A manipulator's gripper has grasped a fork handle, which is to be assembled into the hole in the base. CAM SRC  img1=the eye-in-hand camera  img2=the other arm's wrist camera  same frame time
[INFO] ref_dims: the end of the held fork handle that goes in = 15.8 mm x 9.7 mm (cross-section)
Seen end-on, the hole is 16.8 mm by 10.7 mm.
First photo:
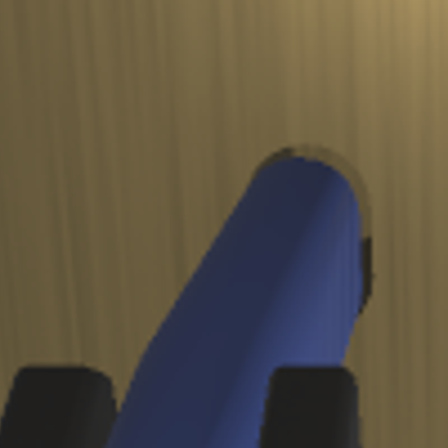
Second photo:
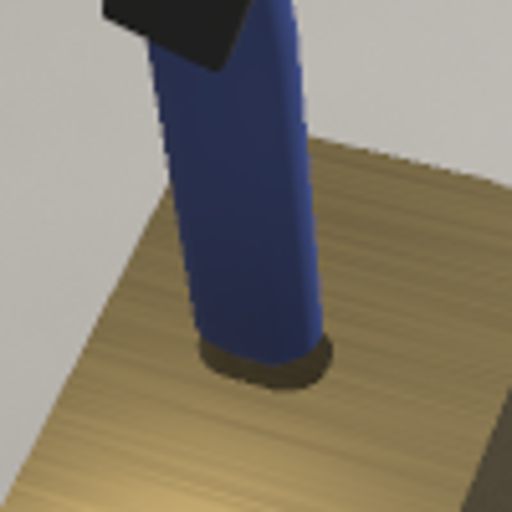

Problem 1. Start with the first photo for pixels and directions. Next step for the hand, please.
It's lined up and straight, so guide it straight in.
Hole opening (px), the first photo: (309,242)
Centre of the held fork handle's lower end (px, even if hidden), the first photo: (307,240)
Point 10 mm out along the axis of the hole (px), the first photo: (296,271)
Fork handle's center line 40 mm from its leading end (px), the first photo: (244,383)
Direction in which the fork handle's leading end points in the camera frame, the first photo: [0.00, -0.38, 0.93]
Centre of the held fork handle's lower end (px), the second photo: (260,341)
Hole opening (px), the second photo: (264,348)
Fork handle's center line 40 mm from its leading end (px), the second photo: (231,115)
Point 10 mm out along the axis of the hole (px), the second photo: (258,298)
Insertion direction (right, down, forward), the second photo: [0.11, 0.48, 0.87]
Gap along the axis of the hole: 1.2 mm
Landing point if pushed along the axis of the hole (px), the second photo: (261,347)
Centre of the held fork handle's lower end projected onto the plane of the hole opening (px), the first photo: (309,236)
